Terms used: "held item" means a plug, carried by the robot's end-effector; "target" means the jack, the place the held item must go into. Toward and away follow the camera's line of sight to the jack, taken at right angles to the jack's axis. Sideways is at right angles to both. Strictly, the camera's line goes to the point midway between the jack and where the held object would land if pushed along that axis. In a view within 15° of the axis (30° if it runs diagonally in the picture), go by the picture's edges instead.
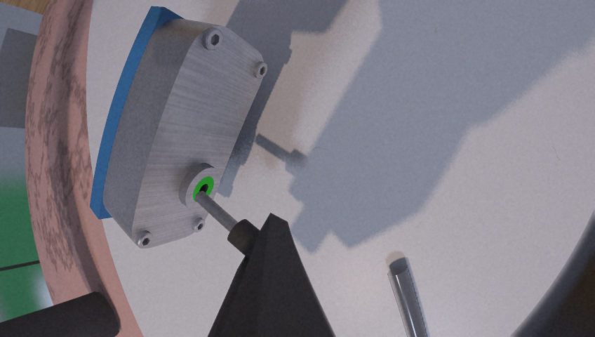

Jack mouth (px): [203, 189]
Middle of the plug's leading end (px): [198, 194]
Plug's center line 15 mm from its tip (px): [230, 224]
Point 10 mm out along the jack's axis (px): [224, 203]
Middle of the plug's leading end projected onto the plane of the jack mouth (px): [191, 189]

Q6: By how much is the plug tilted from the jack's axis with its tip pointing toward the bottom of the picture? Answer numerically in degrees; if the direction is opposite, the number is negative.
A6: -6

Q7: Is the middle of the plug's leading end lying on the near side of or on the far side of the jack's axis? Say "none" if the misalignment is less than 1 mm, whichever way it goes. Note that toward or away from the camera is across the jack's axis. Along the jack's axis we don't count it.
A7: Near side
